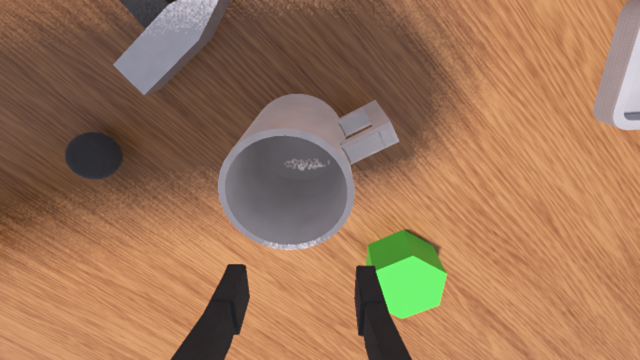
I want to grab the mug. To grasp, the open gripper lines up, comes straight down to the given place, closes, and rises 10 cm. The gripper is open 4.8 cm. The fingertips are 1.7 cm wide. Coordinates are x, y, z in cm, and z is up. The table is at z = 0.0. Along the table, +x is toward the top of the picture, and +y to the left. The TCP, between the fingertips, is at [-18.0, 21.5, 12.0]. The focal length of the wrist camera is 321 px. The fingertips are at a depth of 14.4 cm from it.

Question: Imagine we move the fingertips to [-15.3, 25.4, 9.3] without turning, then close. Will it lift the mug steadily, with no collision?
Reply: No.

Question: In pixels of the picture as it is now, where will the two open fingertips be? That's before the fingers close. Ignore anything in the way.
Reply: [176, 200] and [273, 201]

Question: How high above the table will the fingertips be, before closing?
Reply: 9.3 cm
